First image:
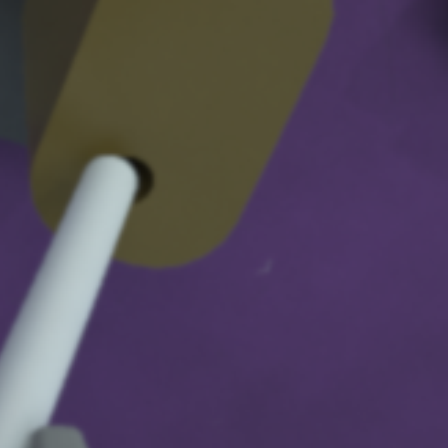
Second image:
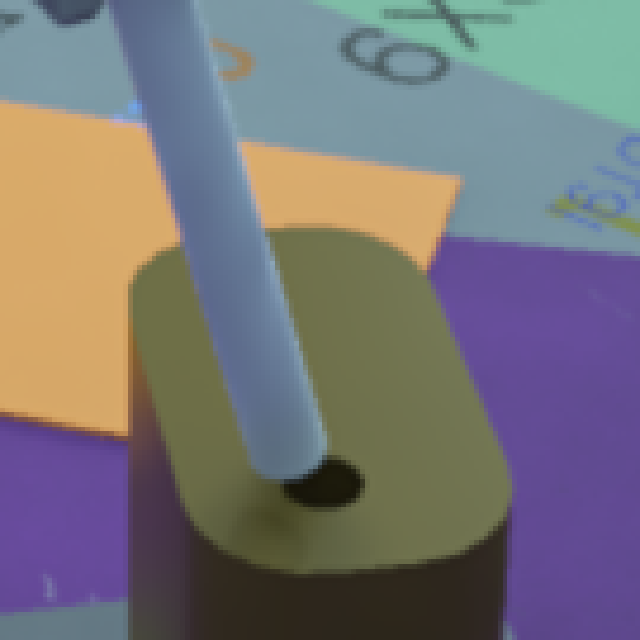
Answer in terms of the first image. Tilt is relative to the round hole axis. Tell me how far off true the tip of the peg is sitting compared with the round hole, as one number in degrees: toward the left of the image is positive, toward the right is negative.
-14.5°
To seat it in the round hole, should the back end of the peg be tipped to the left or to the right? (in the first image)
right
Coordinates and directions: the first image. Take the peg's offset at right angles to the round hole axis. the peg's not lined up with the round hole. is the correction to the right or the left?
to the right
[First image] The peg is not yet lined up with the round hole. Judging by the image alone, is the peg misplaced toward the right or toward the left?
Toward the left
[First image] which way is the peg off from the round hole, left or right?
left
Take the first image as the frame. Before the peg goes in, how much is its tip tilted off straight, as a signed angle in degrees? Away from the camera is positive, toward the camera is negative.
+3.9°
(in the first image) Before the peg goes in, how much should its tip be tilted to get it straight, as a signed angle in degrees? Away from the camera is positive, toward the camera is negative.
-3.9°
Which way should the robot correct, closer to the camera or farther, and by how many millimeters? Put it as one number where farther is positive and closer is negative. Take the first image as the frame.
+1.9 mm
